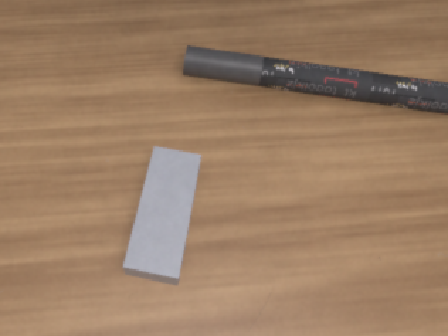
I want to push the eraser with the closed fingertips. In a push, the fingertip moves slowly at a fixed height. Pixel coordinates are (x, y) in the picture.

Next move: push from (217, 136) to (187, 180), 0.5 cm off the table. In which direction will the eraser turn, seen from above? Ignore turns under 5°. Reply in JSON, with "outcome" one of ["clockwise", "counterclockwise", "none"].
{"outcome": "none"}
